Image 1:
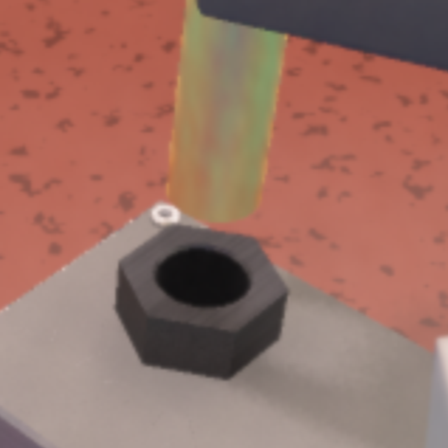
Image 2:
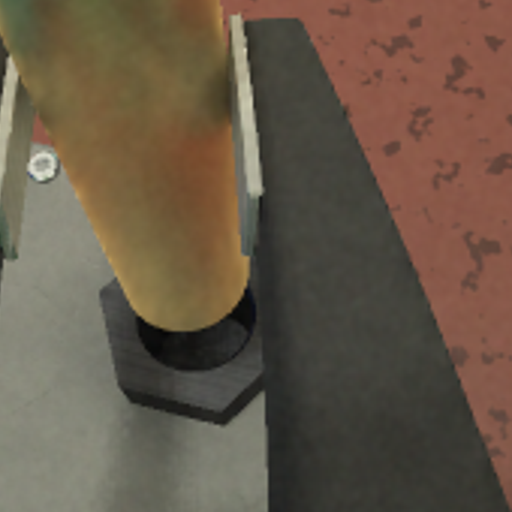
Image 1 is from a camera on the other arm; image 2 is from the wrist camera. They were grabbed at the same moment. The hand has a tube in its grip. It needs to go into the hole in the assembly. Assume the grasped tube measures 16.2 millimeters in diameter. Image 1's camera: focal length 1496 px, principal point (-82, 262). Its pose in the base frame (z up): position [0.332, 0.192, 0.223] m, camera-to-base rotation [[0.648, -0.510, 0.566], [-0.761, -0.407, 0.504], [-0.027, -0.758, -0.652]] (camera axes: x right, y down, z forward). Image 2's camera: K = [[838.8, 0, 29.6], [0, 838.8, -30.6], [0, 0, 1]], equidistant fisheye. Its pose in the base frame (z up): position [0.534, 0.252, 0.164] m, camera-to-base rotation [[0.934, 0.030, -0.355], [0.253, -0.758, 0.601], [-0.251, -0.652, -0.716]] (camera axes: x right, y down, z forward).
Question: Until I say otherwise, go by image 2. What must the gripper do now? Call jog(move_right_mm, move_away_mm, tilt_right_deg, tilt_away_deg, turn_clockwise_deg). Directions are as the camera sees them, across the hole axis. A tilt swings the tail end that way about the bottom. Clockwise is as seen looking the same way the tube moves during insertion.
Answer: jog(-0.1, 0.1, 0, 0, 0)
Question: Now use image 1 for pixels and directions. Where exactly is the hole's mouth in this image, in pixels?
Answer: (202, 275)
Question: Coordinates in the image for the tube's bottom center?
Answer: (213, 192)
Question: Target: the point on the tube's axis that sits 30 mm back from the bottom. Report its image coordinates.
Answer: (233, 45)
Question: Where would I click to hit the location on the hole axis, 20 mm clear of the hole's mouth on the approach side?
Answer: (213, 187)
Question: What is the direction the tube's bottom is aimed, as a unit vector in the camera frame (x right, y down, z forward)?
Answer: [0.03, 0.76, 0.65]
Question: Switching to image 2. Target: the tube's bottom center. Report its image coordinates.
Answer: (185, 271)
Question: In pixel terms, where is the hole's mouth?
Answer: (195, 315)
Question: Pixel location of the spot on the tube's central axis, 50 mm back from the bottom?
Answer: (120, 44)
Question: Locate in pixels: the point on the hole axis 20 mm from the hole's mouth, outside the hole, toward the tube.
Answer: (183, 268)
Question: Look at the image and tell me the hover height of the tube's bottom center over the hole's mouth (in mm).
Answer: 18.8 mm
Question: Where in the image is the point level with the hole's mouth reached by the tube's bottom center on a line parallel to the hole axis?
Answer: (196, 315)
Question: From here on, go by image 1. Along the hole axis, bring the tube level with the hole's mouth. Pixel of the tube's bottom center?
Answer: (203, 274)
